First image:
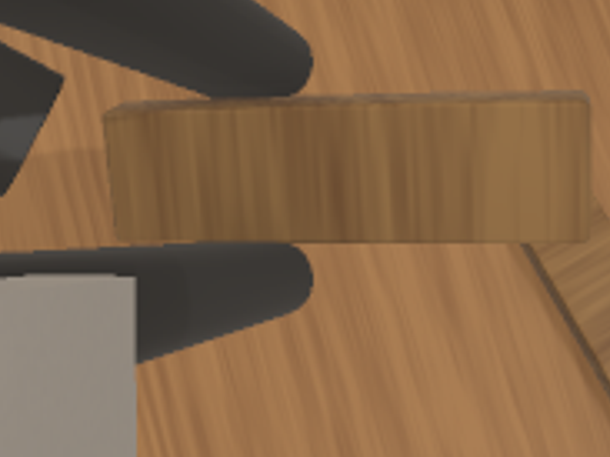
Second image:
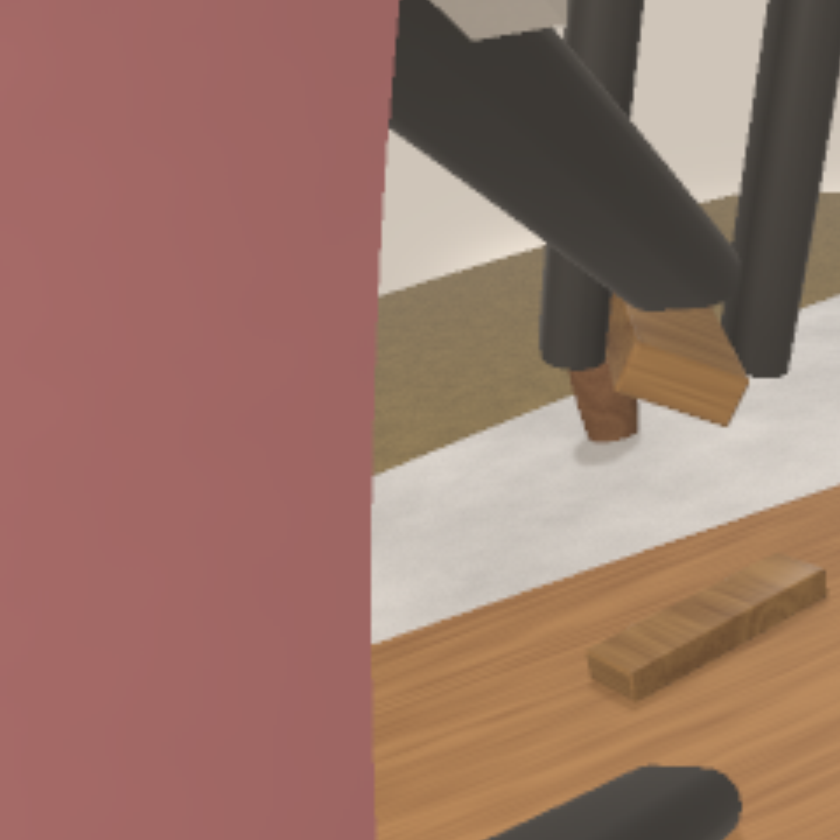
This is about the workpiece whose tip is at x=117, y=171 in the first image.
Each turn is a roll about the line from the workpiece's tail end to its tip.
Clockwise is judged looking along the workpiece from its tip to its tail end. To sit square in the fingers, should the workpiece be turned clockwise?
no
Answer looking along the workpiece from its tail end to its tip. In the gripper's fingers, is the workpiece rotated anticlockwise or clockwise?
anticlockwise
